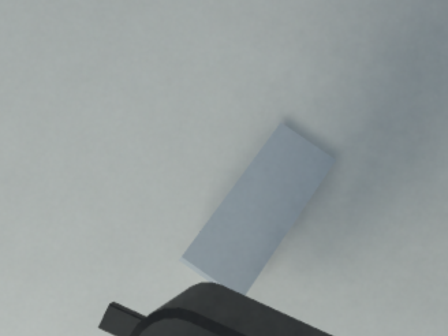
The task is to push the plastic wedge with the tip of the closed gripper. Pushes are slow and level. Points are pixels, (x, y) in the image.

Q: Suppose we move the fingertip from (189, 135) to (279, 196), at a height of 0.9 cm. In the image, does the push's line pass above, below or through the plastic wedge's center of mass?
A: Above it

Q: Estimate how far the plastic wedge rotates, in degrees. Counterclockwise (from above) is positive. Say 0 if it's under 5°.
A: -40
